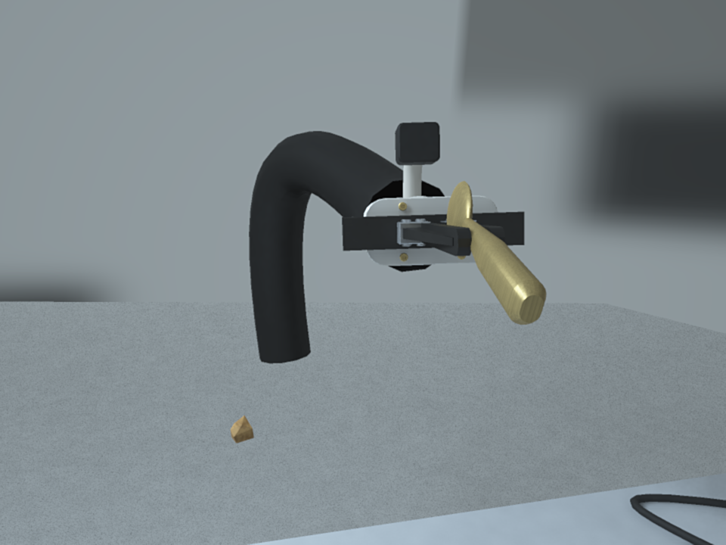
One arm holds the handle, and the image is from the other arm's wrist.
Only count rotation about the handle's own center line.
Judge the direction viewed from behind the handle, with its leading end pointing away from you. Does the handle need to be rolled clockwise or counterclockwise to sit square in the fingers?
clockwise
